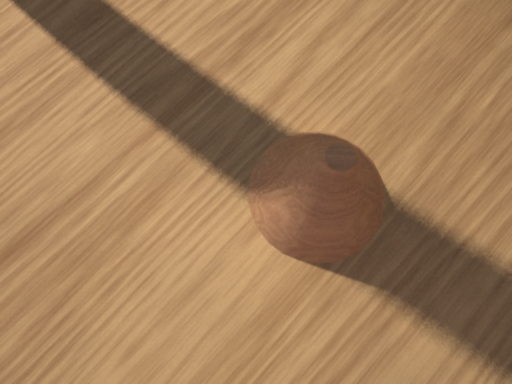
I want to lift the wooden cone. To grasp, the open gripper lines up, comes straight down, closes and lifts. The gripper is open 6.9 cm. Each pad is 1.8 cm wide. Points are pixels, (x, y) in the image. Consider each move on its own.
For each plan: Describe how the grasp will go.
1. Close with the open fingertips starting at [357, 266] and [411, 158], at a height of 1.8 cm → A finger catches its edge, and pushes it aside.
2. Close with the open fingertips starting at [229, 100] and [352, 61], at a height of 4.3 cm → The fingers miss it, and close on air.
